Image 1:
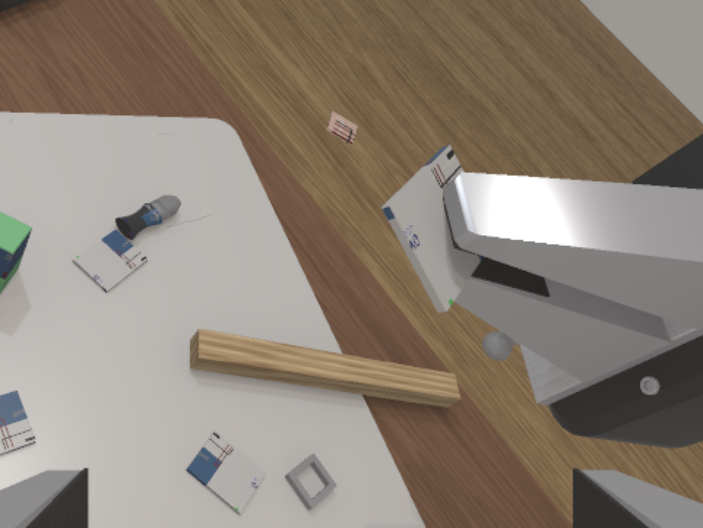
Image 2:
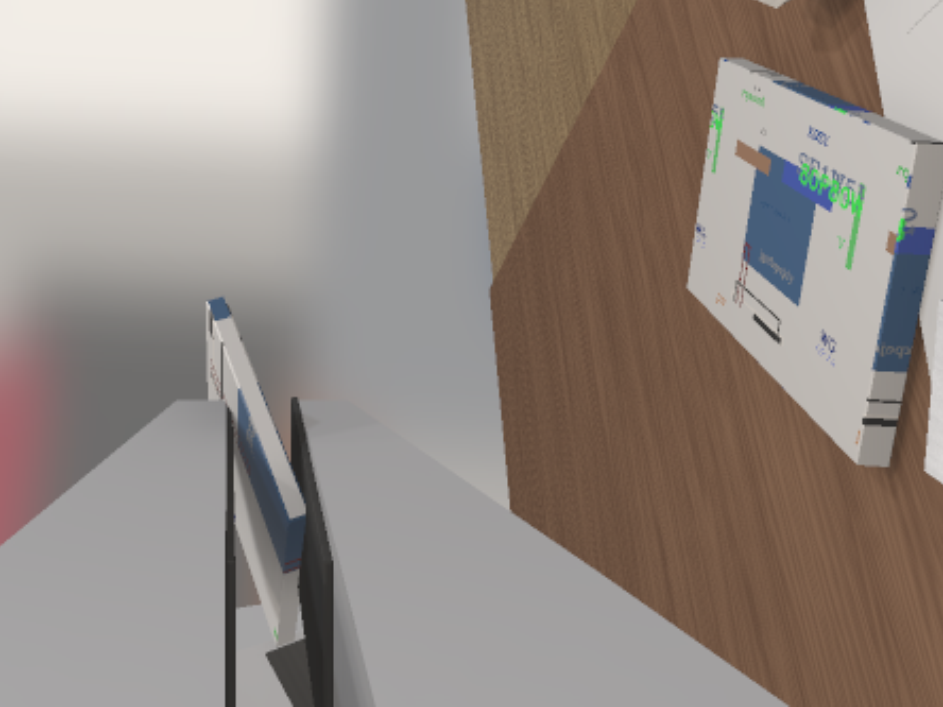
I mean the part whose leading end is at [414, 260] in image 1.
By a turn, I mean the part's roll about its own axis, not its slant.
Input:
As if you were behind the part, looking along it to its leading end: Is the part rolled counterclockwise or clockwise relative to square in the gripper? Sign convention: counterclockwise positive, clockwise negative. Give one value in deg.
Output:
18
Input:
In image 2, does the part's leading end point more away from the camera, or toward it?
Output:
Away
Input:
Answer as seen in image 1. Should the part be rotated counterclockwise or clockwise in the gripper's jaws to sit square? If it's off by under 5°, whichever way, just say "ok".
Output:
Counterclockwise
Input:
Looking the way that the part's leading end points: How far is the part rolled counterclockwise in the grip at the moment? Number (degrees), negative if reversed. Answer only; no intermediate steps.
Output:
18
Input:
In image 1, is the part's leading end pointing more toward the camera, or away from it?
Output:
Toward
